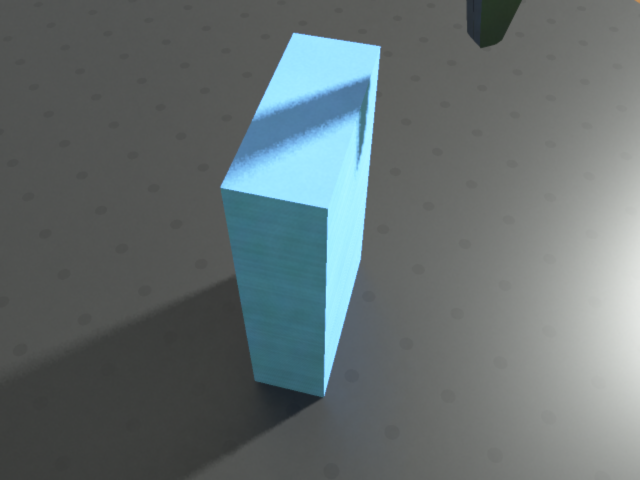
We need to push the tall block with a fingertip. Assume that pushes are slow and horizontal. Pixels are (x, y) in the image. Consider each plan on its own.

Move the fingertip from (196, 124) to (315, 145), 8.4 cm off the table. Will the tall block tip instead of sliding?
Yes.

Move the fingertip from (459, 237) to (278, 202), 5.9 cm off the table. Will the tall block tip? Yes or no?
Yes
